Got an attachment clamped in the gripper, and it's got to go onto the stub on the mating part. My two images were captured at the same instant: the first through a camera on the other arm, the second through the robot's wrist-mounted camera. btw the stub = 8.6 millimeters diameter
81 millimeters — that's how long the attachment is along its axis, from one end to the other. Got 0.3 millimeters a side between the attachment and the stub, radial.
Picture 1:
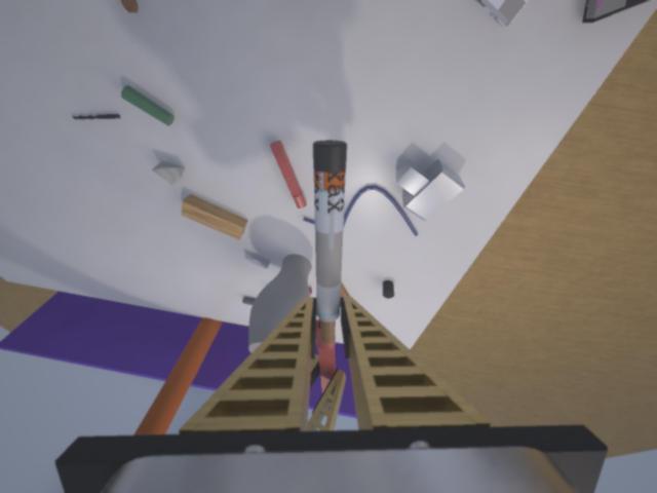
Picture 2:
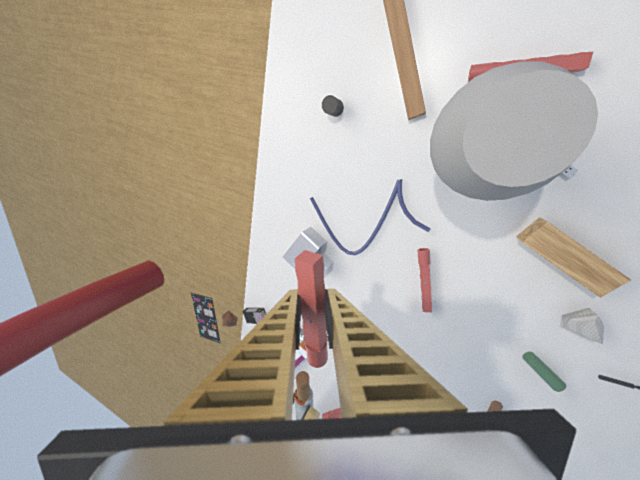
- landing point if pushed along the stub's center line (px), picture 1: (324,320)
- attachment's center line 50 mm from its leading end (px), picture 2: (312,303)
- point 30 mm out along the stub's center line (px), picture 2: (300,348)
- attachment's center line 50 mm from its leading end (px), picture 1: (328,371)
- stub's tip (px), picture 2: (302,377)
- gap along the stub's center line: 3.3 mm
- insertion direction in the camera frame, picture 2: [0.00, 0.84, 0.54]
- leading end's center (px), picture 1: (324,324)
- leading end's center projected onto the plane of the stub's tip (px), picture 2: (317,361)

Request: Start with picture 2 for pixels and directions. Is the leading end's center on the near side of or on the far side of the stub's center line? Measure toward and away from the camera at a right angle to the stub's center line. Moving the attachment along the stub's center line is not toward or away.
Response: far side

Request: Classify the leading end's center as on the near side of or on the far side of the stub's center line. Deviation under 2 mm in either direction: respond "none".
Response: far side

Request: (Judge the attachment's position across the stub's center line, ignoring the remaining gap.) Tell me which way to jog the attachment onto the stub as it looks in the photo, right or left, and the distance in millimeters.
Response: Left, 10.0 millimeters

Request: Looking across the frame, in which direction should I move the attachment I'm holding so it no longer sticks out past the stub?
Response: To the left.

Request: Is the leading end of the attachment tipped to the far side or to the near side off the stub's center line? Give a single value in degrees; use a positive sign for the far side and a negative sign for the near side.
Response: -1

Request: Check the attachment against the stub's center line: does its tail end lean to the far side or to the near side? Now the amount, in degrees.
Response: far side, 1°
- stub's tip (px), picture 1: (328,338)
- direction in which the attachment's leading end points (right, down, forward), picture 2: [0.05, 0.85, 0.52]
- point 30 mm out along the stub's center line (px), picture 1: (327,368)

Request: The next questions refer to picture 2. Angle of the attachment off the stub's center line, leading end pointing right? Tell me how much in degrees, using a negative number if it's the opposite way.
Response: +3
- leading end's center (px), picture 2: (317,358)

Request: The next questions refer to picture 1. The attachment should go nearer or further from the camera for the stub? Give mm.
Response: Nearer, 14.2 mm.

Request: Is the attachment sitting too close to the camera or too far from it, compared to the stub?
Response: Too far
